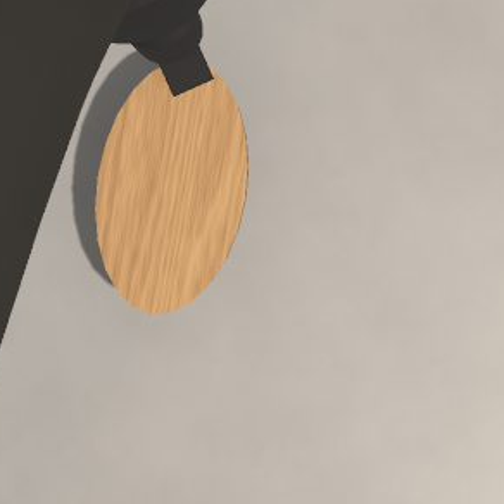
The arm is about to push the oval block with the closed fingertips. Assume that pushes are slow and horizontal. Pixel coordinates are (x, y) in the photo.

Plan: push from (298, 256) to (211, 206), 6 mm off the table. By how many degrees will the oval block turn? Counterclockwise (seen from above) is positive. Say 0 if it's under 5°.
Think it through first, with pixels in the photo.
In the photo, it goes mostly left.
The center of mass is at (173, 187).
The push's line passes through the center of mass.
Pushing left, through the center of mass, slides it with almost no turn.
Answer: 0
